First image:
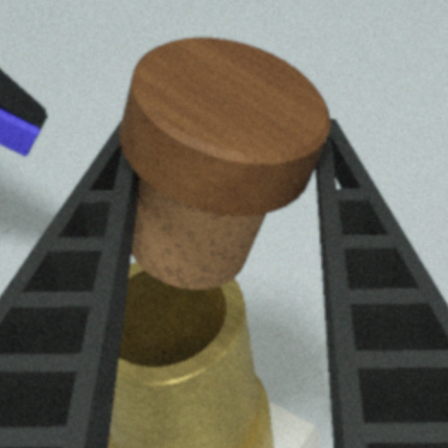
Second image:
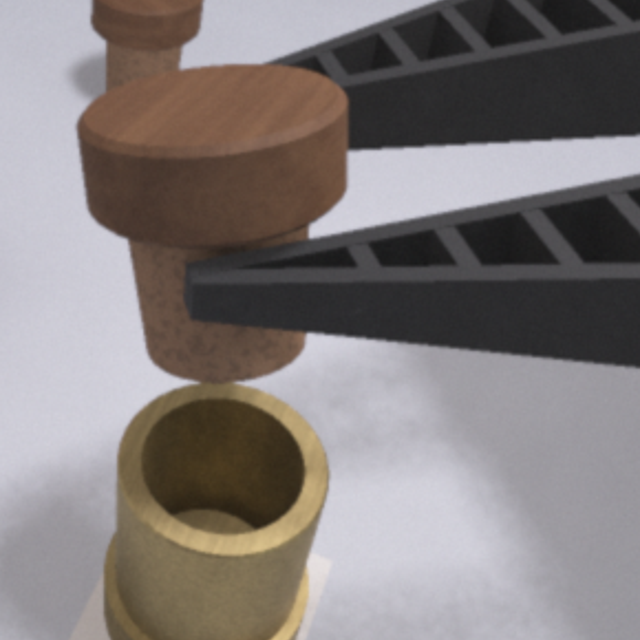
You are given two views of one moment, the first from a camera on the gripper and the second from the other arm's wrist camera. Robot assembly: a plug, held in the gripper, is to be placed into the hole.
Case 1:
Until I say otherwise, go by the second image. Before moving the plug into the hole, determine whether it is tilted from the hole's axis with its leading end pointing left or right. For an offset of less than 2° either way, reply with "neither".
Right

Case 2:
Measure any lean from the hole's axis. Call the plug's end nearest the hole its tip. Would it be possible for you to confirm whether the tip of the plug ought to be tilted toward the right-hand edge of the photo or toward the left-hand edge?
It ought to be tilted toward the left-hand edge.

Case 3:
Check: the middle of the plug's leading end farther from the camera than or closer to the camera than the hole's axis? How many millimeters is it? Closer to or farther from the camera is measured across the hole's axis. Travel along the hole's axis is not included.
6.9 mm farther

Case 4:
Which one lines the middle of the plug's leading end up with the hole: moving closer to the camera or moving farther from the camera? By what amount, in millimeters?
6.9 mm closer

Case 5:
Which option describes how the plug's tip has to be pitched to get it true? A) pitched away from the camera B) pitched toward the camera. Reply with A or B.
A

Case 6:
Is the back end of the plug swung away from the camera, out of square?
Yes
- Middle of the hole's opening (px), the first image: [163, 313]
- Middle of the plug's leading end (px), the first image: [187, 242]
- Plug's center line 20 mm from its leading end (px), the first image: [213, 157]
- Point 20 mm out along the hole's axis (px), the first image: [147, 240]
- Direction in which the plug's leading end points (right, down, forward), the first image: [-0.27, 0.82, 0.51]
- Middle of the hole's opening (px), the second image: [222, 462]
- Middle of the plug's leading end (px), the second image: [225, 340]
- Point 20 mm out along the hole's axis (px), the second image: [235, 378]
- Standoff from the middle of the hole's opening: 19.5 mm
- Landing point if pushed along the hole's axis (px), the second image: [214, 423]
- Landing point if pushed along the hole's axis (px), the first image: [200, 313]

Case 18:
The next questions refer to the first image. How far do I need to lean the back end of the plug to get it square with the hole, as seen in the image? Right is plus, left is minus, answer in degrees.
-20°

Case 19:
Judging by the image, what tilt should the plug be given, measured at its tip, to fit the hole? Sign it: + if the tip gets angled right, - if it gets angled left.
20°
